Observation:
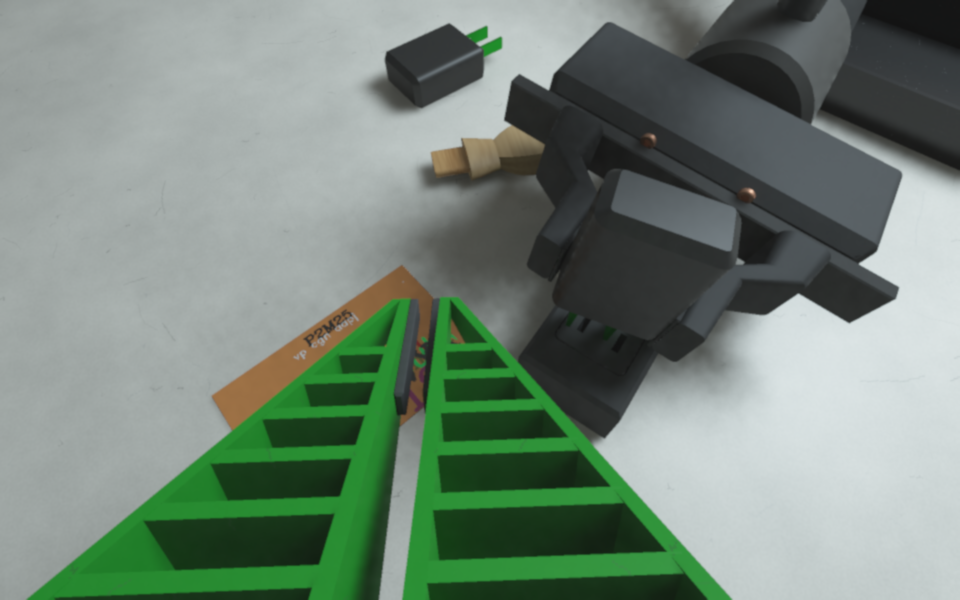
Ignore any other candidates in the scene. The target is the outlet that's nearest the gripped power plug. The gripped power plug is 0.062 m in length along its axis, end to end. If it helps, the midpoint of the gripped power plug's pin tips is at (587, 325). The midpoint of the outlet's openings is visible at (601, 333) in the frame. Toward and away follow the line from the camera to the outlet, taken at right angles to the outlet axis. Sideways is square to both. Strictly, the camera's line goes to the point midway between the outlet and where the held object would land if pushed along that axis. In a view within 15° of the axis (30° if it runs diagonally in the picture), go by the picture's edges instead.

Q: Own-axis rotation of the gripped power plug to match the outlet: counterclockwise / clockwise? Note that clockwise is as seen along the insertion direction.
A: Clockwise
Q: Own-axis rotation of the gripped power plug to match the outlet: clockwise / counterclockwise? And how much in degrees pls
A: Clockwise, 15°
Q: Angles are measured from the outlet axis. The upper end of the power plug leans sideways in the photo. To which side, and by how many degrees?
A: Right, 7°
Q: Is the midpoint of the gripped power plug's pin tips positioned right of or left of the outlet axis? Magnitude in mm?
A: Left, 5.1 mm
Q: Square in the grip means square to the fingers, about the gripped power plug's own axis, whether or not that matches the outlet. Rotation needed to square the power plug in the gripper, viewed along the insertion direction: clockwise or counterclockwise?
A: Clockwise
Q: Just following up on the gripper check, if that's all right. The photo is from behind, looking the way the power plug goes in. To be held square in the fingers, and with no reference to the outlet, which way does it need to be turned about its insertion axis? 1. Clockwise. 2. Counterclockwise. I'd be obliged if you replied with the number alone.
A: 1
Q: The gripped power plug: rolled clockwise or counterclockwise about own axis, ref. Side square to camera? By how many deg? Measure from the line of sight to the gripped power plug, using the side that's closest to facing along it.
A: Counterclockwise, 18°
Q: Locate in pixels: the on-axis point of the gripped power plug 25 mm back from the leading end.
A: (614, 289)
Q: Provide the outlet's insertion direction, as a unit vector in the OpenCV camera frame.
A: [0.02, 0.49, 0.87]
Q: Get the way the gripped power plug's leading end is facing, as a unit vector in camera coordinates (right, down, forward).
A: [-0.10, 0.46, 0.88]
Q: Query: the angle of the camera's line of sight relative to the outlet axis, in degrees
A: 28°
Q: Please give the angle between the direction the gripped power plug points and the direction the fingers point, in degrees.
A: 90°
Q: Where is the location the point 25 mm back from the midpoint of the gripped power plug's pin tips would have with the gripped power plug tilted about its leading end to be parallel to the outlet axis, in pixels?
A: (603, 286)
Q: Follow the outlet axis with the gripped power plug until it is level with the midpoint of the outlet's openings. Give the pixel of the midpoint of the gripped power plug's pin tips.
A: (587, 326)
